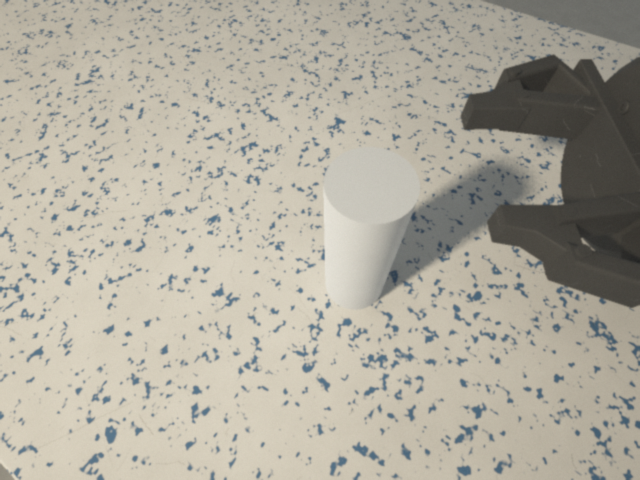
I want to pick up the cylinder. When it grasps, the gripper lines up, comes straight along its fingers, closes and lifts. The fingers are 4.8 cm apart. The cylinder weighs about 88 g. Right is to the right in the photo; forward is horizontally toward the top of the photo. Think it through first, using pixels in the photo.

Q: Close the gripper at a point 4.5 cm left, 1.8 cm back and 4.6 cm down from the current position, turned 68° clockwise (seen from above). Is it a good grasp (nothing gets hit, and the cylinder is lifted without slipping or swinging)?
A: Open fingertips: (315, 269) and (403, 237)
Their height above the table: 4.6 cm
Way in: clear.
The fingers overlap it by 1.5 cm from their tips.
Width at the pads: 3.4 cm
Once gripped, the pads press on it about 10° from head-on.
Weight: about 88 g
Center of mass: (360, 245)
The pads can hold that.
Answer: Yes
